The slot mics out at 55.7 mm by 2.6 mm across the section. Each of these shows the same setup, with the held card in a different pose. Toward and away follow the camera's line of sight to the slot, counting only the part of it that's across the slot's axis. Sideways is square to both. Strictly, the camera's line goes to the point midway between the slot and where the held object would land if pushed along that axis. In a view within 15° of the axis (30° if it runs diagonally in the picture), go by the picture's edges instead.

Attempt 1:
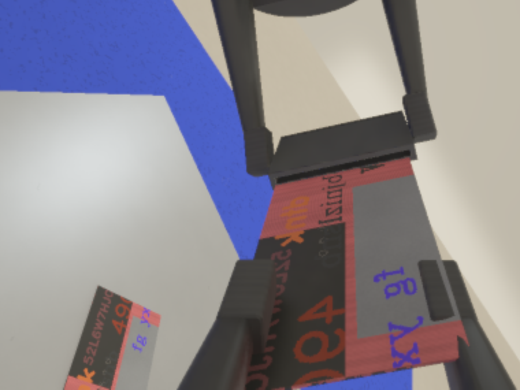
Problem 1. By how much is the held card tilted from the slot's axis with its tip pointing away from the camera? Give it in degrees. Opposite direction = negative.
0

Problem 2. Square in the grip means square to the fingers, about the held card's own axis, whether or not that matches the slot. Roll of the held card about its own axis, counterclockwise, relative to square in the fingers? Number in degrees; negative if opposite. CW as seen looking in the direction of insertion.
13

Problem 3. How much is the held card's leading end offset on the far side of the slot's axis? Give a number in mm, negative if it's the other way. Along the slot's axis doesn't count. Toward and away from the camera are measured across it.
0

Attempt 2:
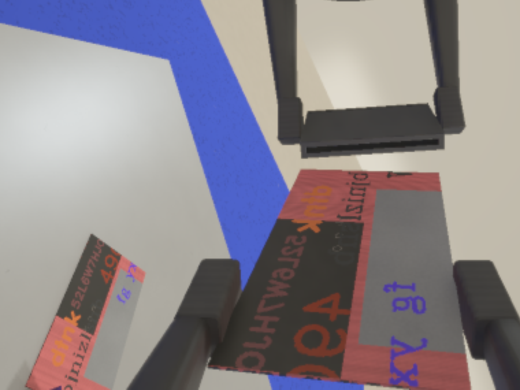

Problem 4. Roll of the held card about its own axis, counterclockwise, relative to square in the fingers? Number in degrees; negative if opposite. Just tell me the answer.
2

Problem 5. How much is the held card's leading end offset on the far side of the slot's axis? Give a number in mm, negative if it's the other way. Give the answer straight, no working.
4

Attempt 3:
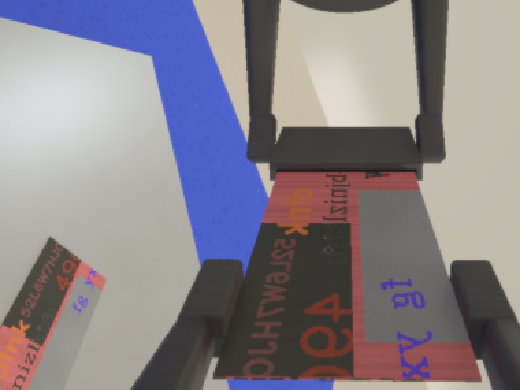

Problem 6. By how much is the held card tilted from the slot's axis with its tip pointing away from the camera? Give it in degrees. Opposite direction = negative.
0

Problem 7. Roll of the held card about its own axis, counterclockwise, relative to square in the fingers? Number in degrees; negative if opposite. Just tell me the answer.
0

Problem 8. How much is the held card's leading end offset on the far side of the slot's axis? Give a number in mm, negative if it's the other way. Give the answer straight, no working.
0

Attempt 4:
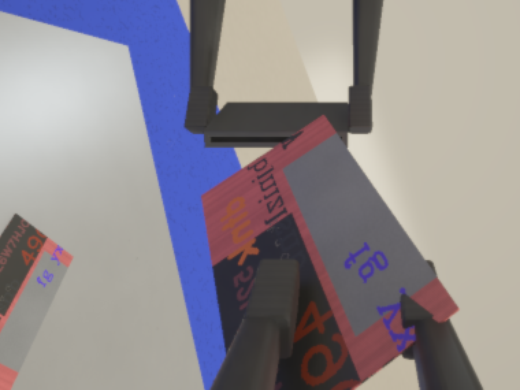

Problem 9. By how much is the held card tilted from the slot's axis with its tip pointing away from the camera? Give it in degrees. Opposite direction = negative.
-1

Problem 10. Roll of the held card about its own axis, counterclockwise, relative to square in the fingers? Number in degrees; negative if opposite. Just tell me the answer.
26

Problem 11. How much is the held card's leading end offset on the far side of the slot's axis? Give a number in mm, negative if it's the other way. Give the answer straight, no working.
-1

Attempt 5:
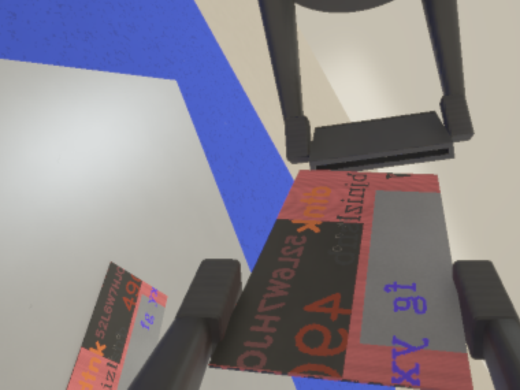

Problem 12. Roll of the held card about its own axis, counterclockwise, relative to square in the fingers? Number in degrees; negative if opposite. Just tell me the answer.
2

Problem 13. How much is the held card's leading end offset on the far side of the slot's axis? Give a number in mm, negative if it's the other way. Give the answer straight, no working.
-1

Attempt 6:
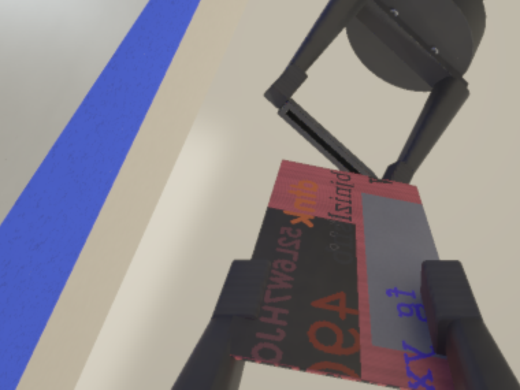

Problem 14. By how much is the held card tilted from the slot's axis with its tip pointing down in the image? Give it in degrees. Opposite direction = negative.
-15

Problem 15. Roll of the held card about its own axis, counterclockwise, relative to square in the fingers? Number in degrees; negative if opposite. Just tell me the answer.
-12

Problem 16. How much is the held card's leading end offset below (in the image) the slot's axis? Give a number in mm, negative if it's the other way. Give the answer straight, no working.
4

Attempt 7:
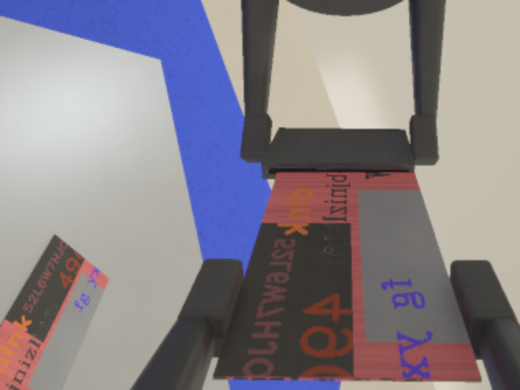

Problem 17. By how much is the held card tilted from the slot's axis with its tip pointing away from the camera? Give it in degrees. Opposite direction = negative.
-1

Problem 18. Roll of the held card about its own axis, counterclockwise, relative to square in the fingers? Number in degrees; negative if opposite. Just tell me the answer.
0

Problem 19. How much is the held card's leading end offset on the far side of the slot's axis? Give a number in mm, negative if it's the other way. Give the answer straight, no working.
0

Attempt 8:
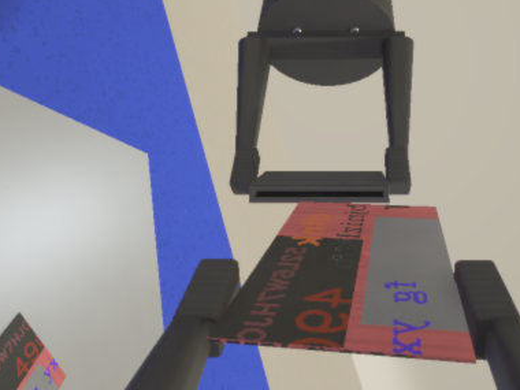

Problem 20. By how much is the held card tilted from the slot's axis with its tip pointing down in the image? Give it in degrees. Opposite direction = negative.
-6

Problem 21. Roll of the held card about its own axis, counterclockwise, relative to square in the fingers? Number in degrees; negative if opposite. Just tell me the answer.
0

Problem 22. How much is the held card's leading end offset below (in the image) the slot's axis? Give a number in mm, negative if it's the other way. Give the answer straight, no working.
1
